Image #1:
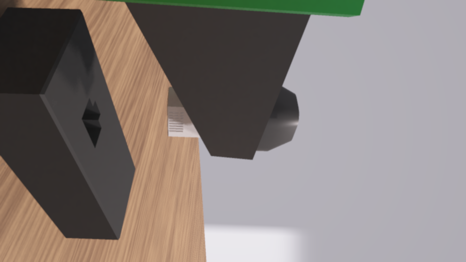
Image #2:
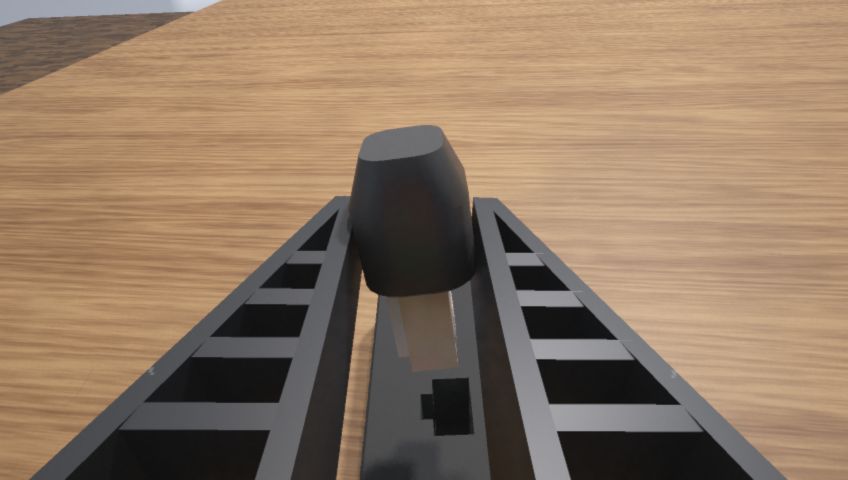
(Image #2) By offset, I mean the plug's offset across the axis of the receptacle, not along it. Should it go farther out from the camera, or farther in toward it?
Farther out from the camera, 2.9 mm.

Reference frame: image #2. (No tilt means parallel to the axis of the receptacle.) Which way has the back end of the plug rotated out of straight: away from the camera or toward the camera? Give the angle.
Away from the camera, 6°

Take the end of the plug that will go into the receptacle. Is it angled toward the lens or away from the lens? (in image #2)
Toward the lens

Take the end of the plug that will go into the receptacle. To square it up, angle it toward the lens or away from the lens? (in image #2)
Away from the lens

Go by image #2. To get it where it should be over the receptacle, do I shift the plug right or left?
right

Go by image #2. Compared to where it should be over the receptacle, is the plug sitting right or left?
left

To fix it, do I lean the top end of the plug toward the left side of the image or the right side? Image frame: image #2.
Right side

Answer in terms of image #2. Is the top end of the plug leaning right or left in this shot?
Left.

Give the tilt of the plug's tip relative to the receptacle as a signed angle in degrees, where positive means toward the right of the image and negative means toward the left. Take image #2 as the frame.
+4°
